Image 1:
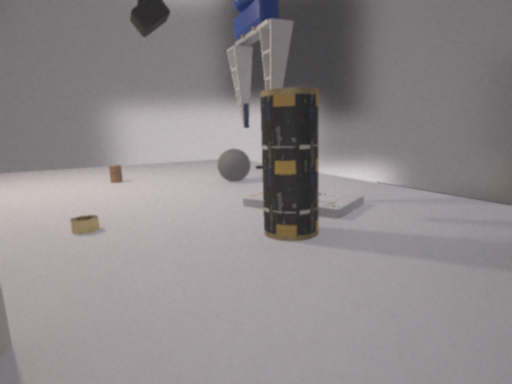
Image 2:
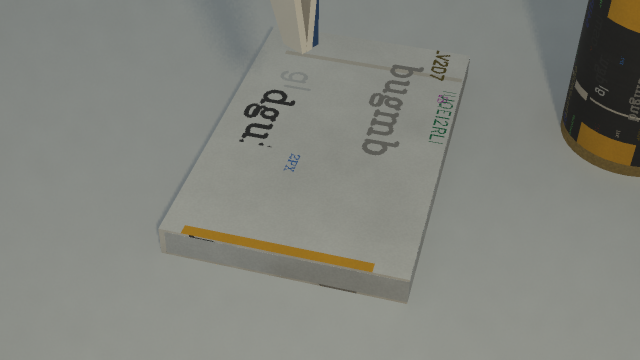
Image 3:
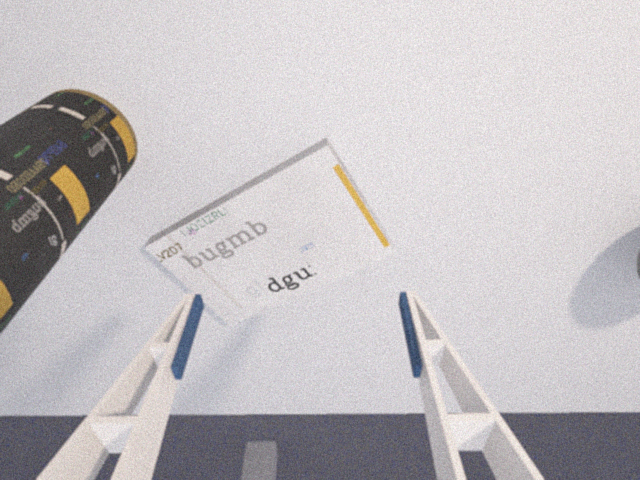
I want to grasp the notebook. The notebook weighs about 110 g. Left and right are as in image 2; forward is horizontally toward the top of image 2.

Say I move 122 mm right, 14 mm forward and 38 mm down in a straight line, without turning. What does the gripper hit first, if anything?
The can
